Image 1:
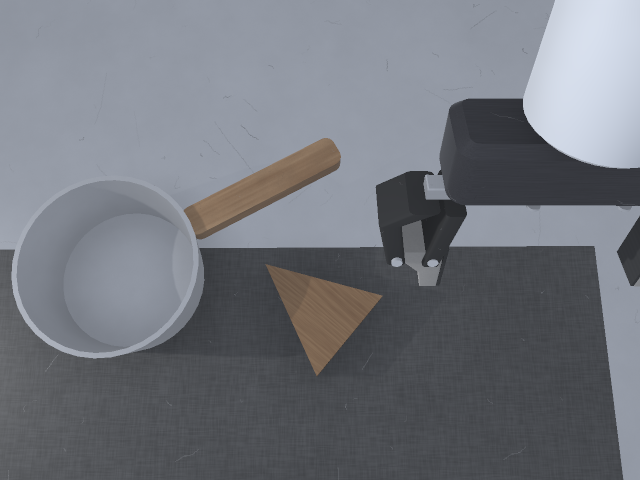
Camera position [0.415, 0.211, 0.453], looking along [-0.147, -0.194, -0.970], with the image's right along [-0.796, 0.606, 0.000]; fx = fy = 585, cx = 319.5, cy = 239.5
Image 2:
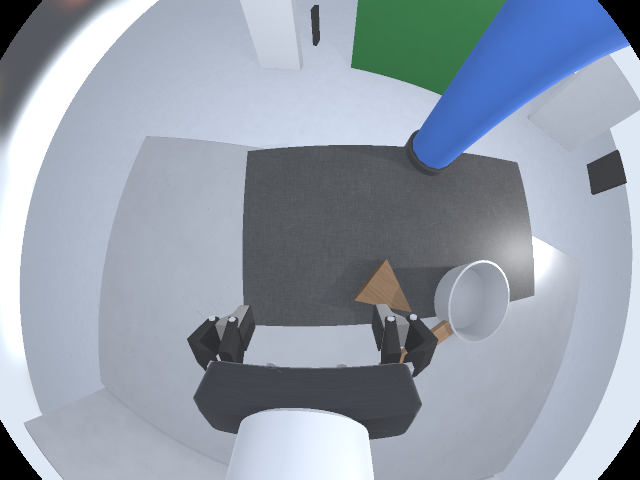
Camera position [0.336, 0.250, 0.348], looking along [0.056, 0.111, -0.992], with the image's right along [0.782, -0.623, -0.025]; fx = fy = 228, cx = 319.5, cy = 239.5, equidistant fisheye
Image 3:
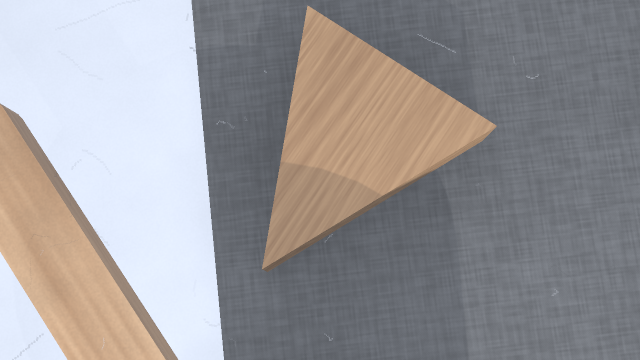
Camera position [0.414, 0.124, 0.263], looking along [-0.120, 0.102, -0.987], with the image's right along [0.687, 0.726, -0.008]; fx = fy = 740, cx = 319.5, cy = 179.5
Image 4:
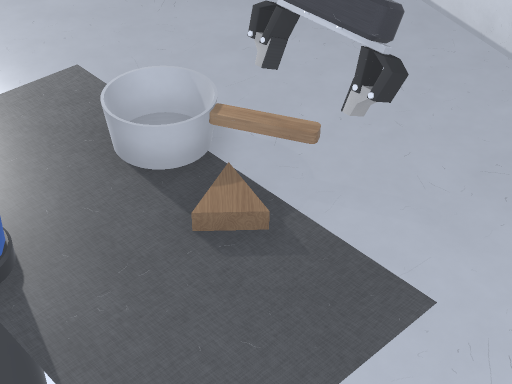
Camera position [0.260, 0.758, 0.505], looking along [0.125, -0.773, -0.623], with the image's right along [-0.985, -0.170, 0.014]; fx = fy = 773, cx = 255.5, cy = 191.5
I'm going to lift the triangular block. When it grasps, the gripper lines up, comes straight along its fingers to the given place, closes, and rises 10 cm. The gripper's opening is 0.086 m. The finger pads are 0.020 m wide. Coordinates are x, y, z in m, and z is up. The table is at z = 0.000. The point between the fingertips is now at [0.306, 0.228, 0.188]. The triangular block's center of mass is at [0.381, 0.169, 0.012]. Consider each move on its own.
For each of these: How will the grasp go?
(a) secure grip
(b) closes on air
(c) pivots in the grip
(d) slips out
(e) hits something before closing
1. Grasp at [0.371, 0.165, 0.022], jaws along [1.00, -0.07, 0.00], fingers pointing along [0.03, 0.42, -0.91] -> d
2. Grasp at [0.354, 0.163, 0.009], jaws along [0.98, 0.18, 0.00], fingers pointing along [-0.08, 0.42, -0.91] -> e
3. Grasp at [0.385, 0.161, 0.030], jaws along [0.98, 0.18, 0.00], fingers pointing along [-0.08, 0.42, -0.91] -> b
